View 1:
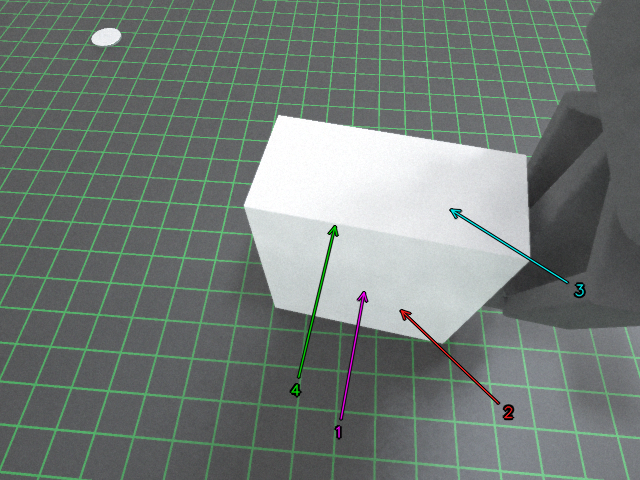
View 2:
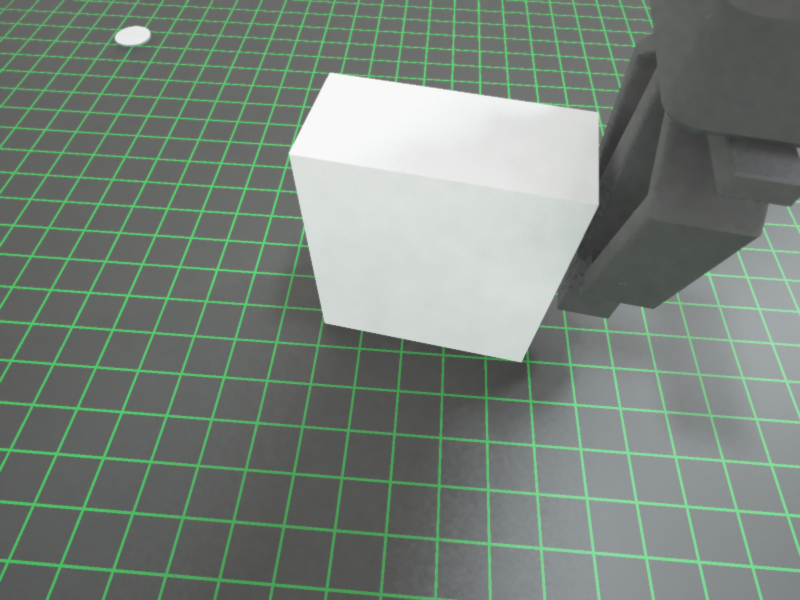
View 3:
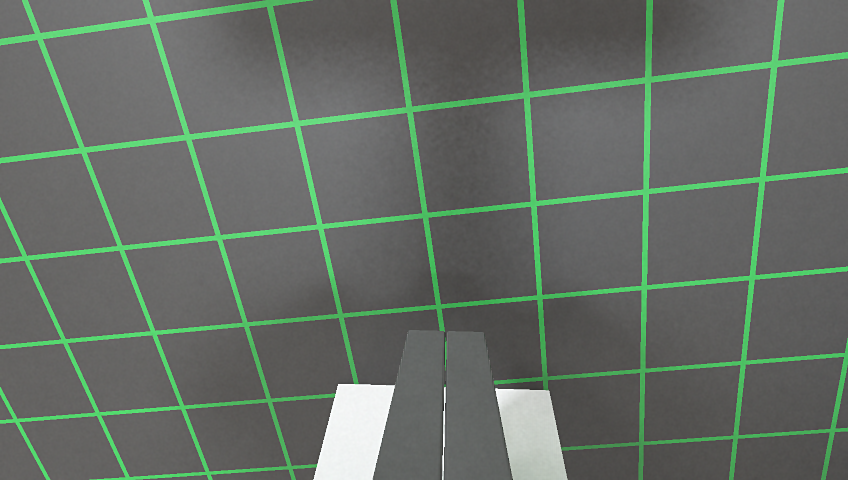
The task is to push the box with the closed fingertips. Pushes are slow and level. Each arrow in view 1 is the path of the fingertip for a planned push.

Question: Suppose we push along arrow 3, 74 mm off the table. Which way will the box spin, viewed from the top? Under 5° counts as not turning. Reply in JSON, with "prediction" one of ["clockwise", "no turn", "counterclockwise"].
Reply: {"prediction": "counterclockwise"}
